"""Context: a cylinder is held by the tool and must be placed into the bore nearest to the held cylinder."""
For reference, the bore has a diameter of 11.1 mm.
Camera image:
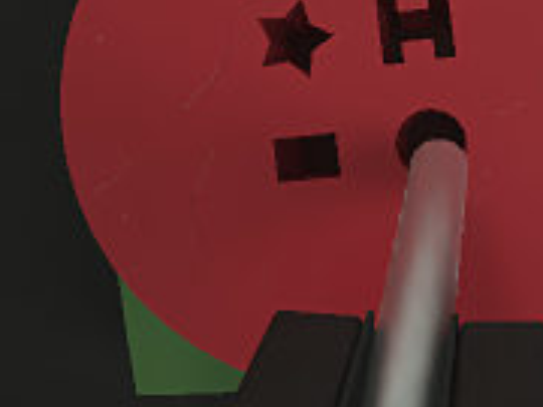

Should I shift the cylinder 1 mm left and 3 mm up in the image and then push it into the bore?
Not yet. Swing the cylinder's back end 3° right and 26° up in the image, pivoting on its leading end. Then make that move, and guide it straight in.

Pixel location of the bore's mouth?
(431, 143)

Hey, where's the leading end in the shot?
(440, 163)

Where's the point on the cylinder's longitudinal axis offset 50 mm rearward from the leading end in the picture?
(409, 367)

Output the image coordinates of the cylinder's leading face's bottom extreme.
(440, 185)

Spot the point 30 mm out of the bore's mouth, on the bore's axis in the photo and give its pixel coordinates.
(425, 146)

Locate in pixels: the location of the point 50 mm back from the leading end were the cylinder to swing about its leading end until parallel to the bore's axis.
(432, 178)

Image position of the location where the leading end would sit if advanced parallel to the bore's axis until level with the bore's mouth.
(440, 162)

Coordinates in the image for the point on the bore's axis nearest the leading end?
(430, 144)
